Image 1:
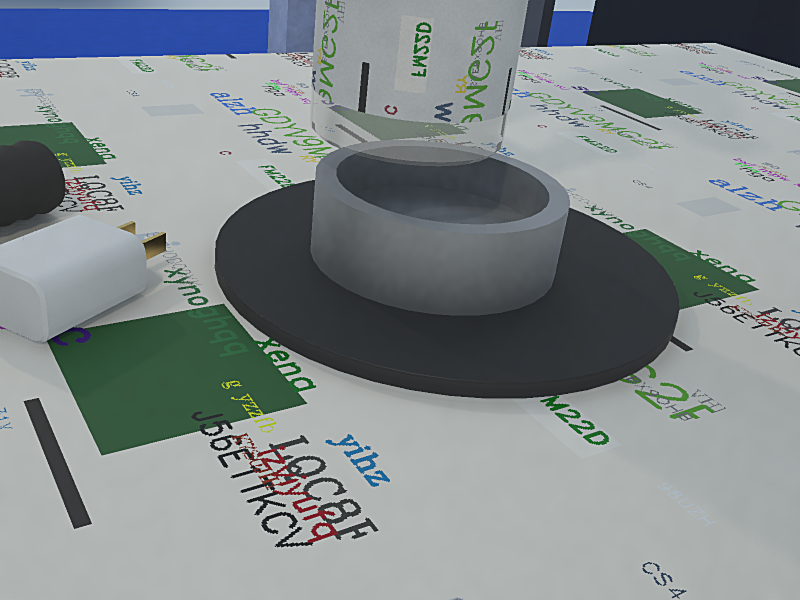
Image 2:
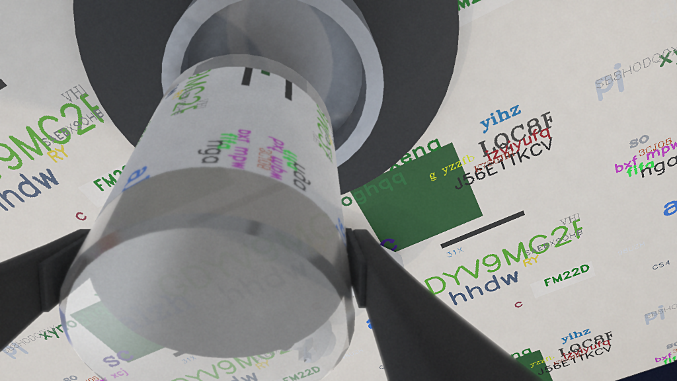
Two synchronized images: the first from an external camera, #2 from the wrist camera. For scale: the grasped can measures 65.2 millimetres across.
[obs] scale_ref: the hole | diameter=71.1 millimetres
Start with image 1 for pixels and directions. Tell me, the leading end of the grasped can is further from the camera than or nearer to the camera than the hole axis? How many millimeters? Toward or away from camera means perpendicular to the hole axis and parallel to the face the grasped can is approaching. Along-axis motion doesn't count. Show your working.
Image 1: leading end at (406, 134), hole at (443, 181)
Image 2: leading end at (246, 136), hole at (274, 92)
Let g be the gap along the axis, d the offset away from image 1's camera, and s the offset to the right in image 1
s ≈ -14.2 mm
In image 1 it looks 13.7 mm out along the axis: 0.94 g + 0.34 d + 0.01 s = 13.7
In image 2 it looks -9.0 mm across the axis (right is positive): -1.0 d = -9.0
Solving: g = 11.5 mm, d = 9.0 mm
Final answer: further, 9.0 mm
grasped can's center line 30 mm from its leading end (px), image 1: (416, 43)
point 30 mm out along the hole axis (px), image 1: (455, 91)
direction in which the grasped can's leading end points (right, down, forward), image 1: [-0.11, 0.88, 0.47]
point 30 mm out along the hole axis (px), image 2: (271, 128)
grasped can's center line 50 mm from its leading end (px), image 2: (232, 215)
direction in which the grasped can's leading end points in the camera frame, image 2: [-0.07, -0.56, 0.83]
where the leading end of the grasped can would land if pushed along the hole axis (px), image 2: (249, 122)
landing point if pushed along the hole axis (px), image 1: (402, 166)
